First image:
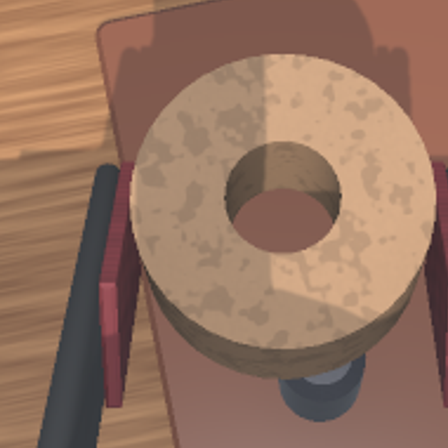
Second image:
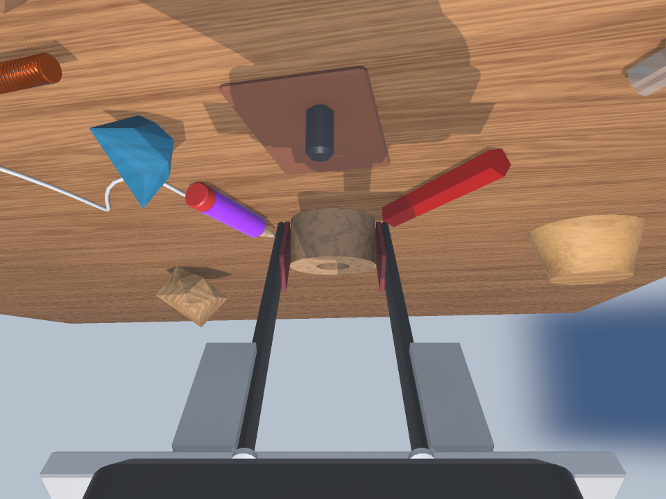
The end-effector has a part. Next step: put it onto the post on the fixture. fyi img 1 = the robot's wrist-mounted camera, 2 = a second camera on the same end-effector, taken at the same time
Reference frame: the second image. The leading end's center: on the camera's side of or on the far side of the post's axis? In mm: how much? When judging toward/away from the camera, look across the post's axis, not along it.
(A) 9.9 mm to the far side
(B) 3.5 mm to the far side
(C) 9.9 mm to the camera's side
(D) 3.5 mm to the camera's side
A
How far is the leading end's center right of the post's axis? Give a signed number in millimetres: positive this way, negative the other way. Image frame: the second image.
5.6
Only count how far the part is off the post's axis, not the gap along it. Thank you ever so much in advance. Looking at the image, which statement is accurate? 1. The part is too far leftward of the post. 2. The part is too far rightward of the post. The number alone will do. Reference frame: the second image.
2
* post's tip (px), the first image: (322, 355)
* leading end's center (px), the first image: (282, 239)
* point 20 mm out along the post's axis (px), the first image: (326, 324)
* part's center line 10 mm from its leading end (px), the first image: (282, 218)
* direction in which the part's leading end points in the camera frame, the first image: [0.00, 0.35, 0.94]
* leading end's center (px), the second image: (332, 221)
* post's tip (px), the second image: (319, 157)
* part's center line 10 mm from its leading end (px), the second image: (332, 244)
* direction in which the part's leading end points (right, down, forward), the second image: [0.00, -0.97, 0.25]
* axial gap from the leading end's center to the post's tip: 24.2 mm
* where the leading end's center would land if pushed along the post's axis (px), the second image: (332, 167)
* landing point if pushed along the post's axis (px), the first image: (282, 283)
